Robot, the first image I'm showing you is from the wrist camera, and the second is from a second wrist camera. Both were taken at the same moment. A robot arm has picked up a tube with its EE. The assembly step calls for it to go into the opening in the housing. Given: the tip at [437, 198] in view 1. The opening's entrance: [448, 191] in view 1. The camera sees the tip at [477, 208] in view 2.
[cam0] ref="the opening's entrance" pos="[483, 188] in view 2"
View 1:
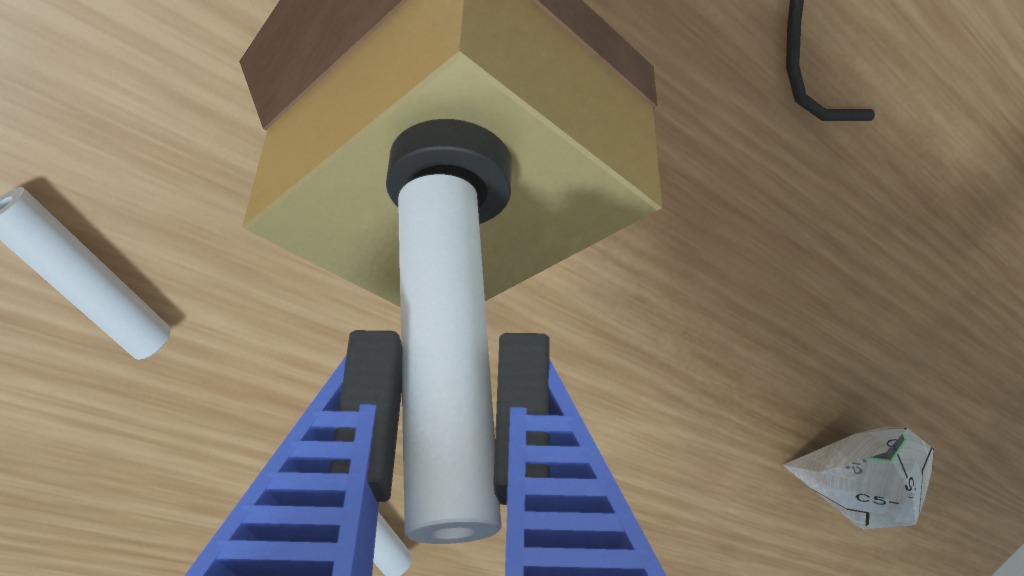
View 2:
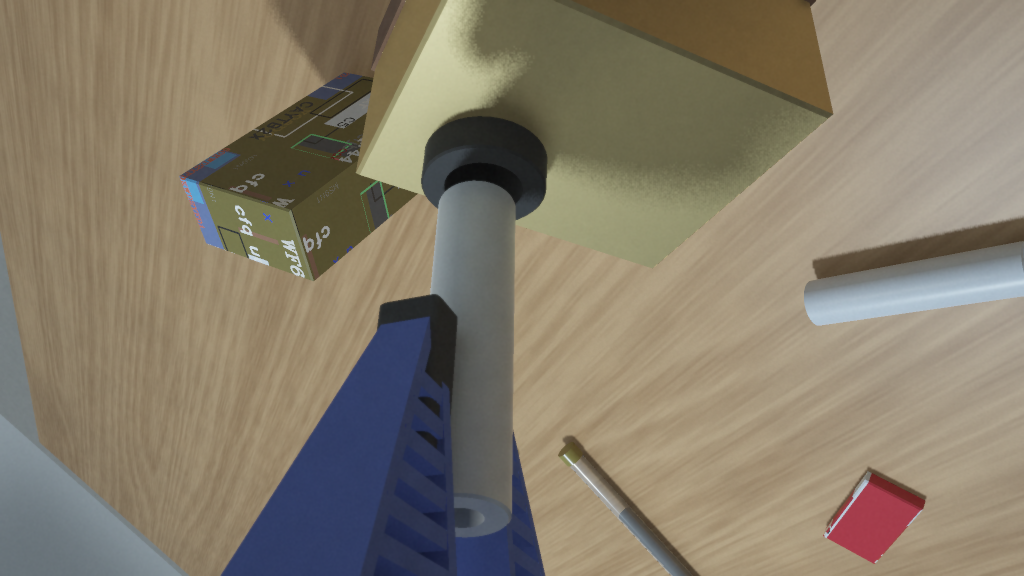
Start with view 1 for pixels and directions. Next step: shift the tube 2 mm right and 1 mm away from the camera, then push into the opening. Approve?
Not yet. Swing the tube's back end 7° left and 4° toward the camera, pivoting on its tip. Then make that move, and push it straight in.
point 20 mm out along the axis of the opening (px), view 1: [440, 278]
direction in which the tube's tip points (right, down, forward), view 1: [-0.08, -0.87, 0.49]
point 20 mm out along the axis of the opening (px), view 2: [476, 278]
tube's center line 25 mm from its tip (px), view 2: [471, 314]
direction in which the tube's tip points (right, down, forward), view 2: [0.01, -0.78, 0.63]
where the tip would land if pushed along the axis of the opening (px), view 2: [478, 195]
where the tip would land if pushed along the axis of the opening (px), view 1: [439, 185]
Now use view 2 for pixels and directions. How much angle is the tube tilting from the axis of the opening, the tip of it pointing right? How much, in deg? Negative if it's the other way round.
-1
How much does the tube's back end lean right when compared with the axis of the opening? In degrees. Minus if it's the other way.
1
